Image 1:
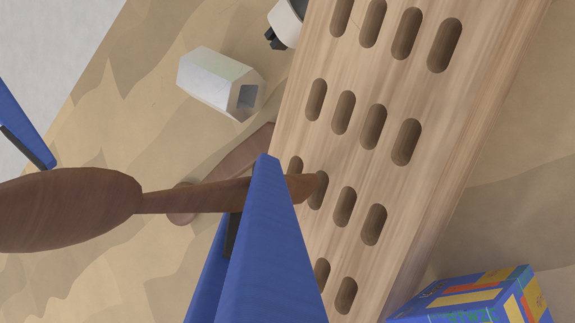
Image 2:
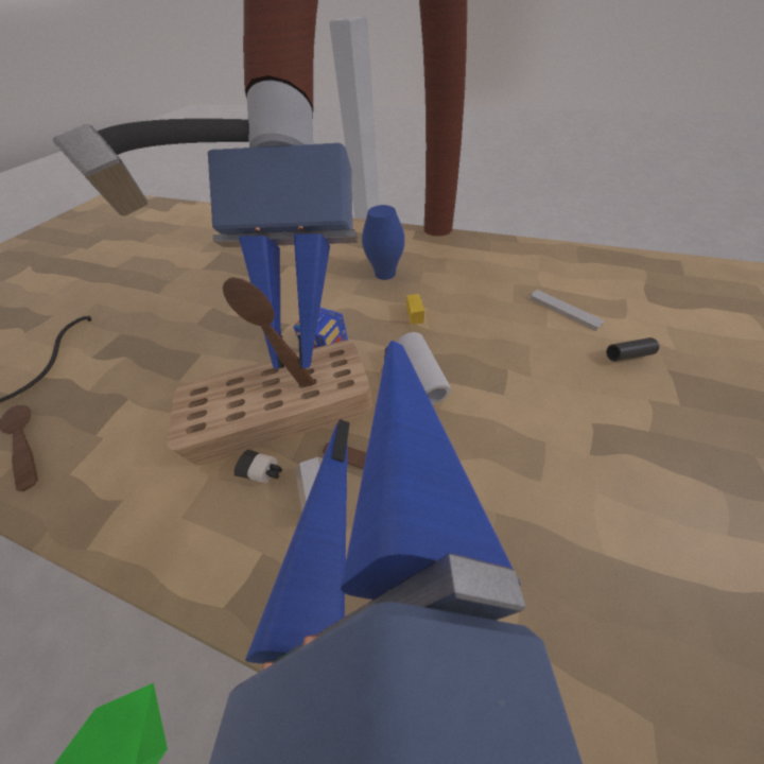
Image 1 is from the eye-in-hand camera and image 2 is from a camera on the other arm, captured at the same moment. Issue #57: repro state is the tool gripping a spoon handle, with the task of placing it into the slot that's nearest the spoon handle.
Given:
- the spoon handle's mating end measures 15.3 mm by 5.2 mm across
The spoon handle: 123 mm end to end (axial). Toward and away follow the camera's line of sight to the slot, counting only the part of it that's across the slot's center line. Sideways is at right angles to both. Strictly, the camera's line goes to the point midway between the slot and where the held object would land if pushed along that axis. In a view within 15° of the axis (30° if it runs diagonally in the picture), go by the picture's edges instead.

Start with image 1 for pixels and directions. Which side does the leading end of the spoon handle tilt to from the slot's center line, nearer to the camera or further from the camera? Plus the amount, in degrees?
Further, 4°

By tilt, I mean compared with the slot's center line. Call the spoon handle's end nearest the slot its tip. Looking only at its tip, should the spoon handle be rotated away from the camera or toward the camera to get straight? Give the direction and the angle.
Toward the camera, 4°

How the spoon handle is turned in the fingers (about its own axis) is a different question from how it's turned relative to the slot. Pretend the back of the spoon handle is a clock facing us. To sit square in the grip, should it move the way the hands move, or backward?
It should move the way the hands move, 4°.

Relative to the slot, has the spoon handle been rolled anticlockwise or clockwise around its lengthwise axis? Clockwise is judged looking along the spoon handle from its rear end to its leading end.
Clockwise

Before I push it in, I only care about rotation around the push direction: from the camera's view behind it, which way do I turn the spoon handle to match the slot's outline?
Counterclockwise

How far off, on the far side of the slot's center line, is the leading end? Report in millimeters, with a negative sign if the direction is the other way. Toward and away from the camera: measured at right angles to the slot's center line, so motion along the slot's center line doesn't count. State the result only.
+2.1

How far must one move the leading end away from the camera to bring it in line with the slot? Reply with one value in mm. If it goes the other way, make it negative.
-2.1

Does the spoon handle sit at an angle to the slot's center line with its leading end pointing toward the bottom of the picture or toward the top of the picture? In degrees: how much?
Down, 6°

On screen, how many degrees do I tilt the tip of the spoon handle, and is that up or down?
6°, up
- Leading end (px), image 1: (311, 188)
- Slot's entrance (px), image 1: (317, 190)
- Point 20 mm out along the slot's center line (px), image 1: (286, 199)
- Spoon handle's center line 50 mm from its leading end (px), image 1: (223, 196)
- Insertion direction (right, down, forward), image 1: [0.65, -0.12, 0.75]
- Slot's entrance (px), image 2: (307, 383)
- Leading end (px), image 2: (308, 385)
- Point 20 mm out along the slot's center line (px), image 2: (302, 370)
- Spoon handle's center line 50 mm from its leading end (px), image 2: (284, 352)
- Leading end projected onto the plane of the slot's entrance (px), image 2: (308, 385)
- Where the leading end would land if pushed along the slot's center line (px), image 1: (312, 187)

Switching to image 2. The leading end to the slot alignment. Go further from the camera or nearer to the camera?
Further

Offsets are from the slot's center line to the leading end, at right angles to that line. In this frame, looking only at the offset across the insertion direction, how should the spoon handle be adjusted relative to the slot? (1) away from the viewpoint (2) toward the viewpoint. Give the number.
1
